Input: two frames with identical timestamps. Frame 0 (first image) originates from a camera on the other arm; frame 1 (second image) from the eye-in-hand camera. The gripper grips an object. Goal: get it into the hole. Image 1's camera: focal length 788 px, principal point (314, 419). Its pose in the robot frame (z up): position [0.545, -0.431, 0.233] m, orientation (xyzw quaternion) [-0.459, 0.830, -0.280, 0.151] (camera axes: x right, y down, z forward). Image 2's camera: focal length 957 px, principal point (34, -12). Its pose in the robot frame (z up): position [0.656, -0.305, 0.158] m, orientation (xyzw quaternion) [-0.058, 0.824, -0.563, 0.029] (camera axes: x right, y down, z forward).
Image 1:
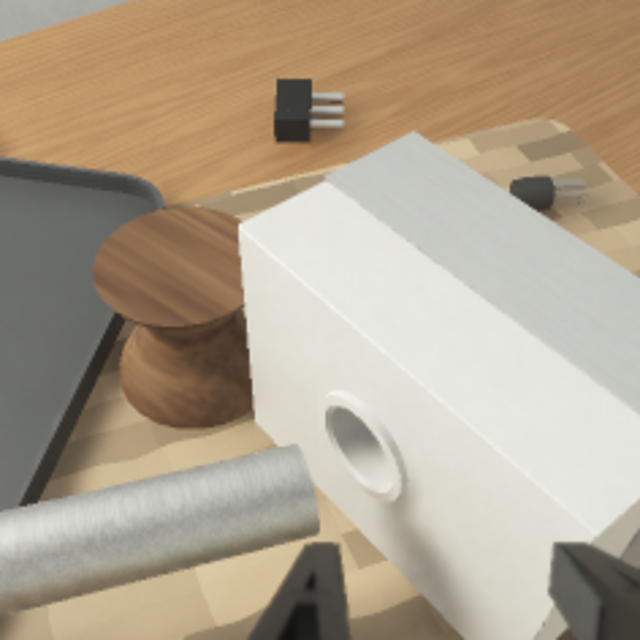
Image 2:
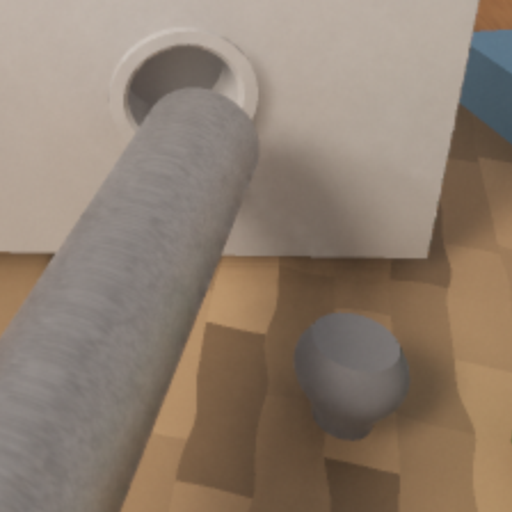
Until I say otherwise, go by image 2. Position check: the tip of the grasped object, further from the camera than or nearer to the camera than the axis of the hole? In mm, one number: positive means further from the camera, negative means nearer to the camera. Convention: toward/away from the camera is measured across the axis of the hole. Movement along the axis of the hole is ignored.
0.4
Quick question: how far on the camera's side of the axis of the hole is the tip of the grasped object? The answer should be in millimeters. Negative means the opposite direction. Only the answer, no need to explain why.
-0.4
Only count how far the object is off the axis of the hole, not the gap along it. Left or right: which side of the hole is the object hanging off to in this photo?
right
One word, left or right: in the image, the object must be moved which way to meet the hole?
left
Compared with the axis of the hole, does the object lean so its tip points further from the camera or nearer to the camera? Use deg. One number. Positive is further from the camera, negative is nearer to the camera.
9
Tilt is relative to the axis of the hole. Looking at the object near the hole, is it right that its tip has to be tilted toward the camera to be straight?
Yes
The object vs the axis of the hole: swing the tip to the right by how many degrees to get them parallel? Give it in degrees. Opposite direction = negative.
-21
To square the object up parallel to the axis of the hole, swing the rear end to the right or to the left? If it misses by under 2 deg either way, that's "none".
right
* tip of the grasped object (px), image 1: (306, 489)
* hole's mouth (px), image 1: (357, 449)
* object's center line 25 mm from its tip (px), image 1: (215, 511)
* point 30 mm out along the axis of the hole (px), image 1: (272, 508)
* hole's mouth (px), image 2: (183, 99)
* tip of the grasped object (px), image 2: (201, 141)
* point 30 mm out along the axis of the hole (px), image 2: (204, 167)
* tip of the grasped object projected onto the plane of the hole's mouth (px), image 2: (187, 99)
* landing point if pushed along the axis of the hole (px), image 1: (359, 451)
